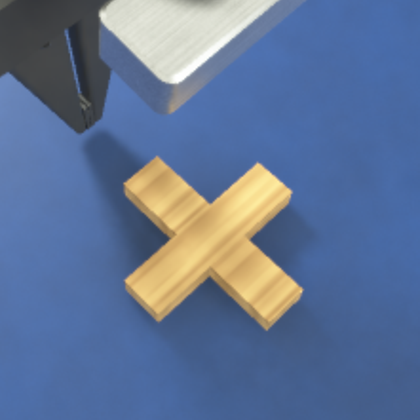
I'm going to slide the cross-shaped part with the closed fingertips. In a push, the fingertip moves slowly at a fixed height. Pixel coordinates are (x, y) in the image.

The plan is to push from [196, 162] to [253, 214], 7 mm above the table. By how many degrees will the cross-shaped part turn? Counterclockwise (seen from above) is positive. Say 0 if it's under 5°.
-22
